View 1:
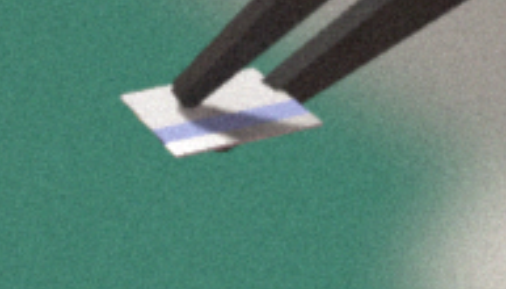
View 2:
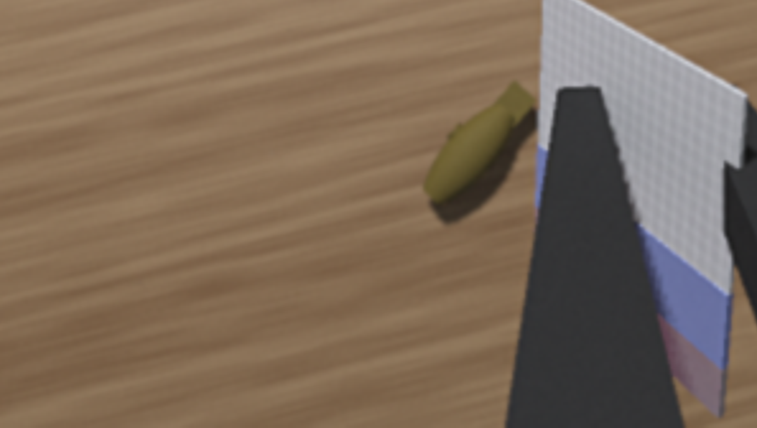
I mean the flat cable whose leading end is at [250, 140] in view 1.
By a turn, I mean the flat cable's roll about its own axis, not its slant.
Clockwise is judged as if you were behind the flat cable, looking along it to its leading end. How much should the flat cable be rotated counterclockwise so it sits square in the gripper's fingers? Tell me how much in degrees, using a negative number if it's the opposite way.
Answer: -30
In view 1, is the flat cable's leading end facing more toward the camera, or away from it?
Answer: toward
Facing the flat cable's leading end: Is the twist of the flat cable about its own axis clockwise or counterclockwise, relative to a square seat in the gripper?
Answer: clockwise
